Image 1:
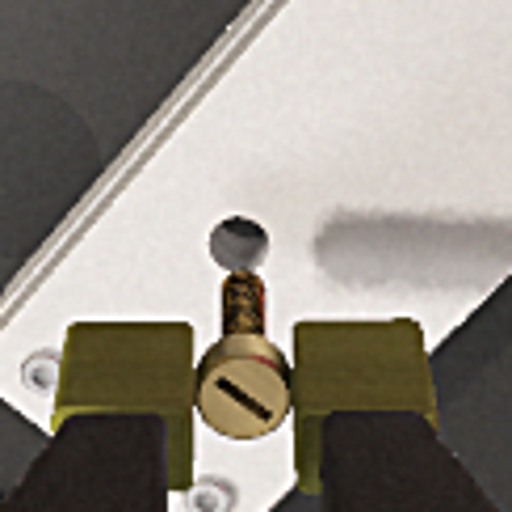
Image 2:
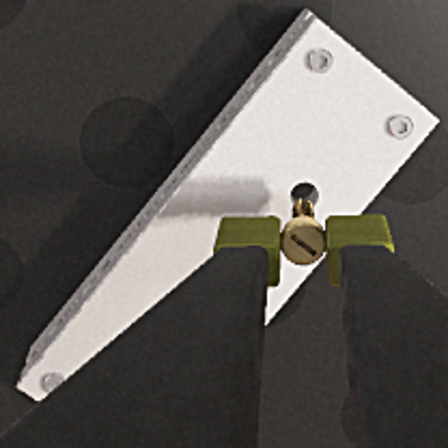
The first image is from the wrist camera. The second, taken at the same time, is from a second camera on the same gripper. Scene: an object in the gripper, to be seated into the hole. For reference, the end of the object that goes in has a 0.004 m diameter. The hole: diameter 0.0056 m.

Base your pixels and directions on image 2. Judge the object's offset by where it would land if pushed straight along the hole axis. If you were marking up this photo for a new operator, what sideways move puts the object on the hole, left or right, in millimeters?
Right, 1.1 mm

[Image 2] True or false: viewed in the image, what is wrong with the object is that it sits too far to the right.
False

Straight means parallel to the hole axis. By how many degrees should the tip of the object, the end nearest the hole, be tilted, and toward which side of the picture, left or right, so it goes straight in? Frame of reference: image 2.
5° to the left

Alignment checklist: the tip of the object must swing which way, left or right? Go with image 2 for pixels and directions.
left
